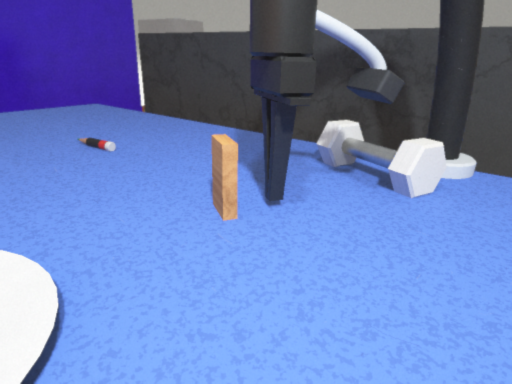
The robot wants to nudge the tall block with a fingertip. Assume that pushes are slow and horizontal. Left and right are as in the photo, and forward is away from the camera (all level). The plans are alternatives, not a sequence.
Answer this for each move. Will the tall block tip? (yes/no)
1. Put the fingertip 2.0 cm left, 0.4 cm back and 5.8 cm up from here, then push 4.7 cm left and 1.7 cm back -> yes
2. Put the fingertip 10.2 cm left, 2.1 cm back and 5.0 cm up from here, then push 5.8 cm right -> yes
